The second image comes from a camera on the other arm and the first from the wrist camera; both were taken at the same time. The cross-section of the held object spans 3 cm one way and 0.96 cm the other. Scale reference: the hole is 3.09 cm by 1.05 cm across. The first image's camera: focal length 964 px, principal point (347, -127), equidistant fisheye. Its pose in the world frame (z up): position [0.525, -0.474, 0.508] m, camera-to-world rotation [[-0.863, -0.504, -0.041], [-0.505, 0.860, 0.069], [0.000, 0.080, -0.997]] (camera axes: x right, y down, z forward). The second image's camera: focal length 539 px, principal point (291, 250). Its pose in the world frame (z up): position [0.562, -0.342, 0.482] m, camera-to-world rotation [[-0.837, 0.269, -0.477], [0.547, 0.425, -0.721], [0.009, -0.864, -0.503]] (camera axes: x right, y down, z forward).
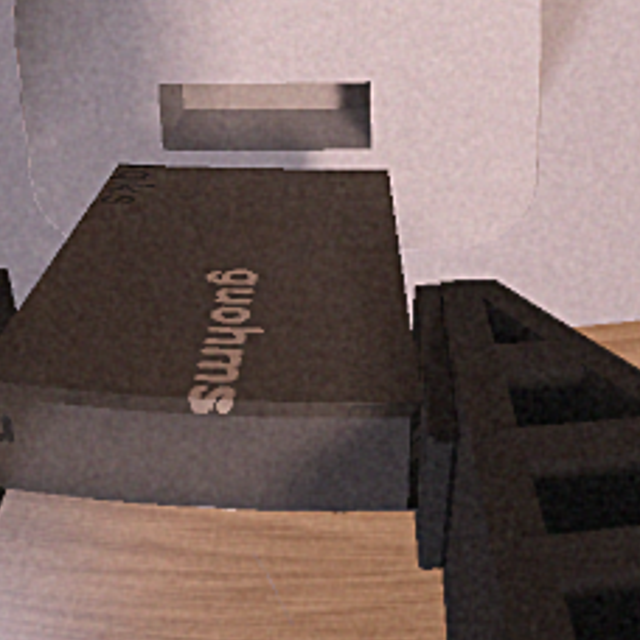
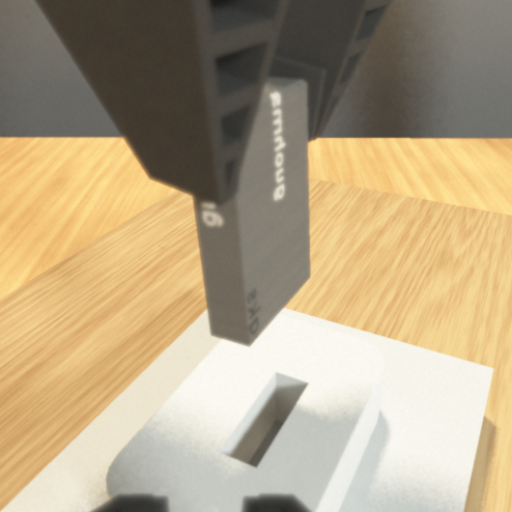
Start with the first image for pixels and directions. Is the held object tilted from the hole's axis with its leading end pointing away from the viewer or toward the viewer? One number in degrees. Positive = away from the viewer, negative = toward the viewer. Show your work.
Leading end at (253, 205)
30 mm back along its center line: (222, 332)
If it were straight, that would be at (221, 347)
The difference has a component of 14.3 px toward the viewer
At about 9.61 px/mm, that's 14.3 / 9.61 = 1.5 mm
Its tail end leans asin(1.5 / 30) = 3° that way, so its leading end points away from the viewer
So: 3
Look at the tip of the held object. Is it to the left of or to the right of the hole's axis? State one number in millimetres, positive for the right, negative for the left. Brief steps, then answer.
Leading end at (253, 205), hole at (264, 117)
Gap along the axis ≈ 33.3 mm
Pushed straight in, it lands at (274, 111)
Its miss has a component of 8.6 px to the right
Scale that way ≈ 6.9 px/mm
Offset = 8.6 / 6.9 = 1.2 mm
So: 1.2
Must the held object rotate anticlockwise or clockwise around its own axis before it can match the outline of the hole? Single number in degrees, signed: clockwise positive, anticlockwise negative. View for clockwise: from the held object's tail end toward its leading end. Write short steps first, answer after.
Across its leading end, its midline runs from (129, 201) to (380, 205)
Matched to the hole, that would run from (129, 203) to (380, 203)
So it's rolled about 1° clockwise
So: -1
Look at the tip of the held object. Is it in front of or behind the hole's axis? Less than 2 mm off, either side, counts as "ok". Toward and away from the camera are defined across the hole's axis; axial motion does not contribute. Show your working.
The first image: leading end at (253, 205), hole at (264, 117)
The second image: leading end at (264, 306), hole at (267, 414)
Let g be the gap along the axis, d the offset away from the first image's camera, and s the offset to the right in the first image
s ≈ 1.2 mm
In the first image it looks 10.1 mm out along the axis: 0.34 g + 0.94 d - 0.01 s = 10.1
In the second image it looks 24.0 mm out along the axis: 0.68 g - 0.5 d + 0.53 s = 24.0
Solving: g = 33.4 mm, d = -1.3 mm
So: ok
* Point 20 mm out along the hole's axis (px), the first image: (251, 168)
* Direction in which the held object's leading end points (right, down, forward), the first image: [-0.01, -0.03, 1.00]
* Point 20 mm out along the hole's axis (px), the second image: (266, 355)
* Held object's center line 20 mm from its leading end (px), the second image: (259, 229)
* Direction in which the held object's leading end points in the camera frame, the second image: [0.03, 0.88, 0.48]
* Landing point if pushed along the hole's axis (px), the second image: (266, 409)
